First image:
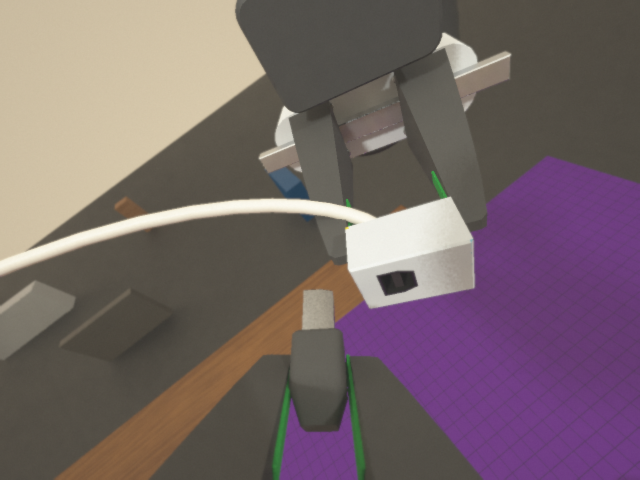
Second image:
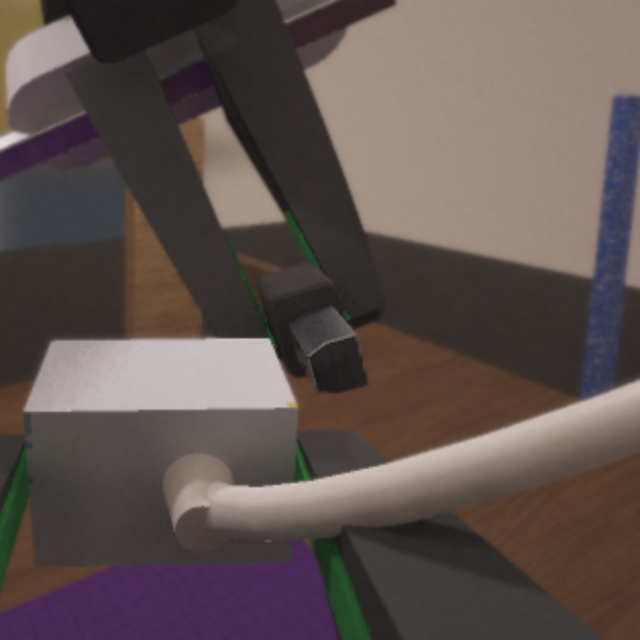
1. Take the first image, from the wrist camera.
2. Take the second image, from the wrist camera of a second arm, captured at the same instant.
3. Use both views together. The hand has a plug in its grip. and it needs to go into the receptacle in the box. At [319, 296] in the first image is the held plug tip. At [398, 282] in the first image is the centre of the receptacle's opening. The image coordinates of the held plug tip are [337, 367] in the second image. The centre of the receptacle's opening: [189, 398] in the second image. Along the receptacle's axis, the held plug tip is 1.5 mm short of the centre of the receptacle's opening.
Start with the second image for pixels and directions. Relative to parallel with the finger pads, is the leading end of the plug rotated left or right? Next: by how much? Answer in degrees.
Right, 1 deg
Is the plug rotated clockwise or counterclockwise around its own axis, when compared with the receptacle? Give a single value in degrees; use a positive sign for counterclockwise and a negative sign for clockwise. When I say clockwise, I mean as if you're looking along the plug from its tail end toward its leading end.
-17
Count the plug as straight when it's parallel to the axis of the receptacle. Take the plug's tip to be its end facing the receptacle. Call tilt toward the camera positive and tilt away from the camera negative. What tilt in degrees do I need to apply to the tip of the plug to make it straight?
-3°
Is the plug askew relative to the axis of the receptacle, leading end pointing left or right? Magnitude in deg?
Right, 1 deg
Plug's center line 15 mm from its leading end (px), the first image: [319, 353]
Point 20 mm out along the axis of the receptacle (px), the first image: [415, 361]
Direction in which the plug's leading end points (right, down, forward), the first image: [-0.01, -0.75, 0.66]
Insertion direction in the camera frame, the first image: [0.02, -0.72, 0.70]
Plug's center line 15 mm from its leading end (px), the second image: [308, 324]
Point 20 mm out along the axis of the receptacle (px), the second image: [183, 331]
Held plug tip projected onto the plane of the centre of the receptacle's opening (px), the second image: [341, 373]
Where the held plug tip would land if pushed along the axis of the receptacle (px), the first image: [319, 292]
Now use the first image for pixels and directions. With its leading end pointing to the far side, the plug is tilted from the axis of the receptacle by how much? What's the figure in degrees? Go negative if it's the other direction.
-3
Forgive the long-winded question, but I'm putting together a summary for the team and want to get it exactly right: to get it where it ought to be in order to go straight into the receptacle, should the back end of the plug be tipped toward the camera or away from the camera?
Toward
